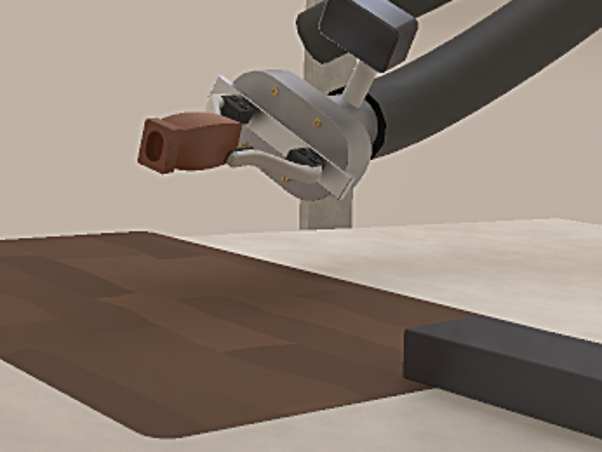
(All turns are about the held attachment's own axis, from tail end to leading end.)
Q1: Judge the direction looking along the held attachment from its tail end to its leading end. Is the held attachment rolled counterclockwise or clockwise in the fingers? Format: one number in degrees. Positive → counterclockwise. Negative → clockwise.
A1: -17
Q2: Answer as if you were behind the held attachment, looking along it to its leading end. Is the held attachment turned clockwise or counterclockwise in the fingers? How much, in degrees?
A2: Clockwise, 17 deg
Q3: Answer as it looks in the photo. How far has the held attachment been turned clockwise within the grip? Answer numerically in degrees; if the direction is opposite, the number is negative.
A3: -17
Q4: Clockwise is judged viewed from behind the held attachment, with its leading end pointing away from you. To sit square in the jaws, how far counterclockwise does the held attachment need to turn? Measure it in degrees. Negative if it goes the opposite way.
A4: +17
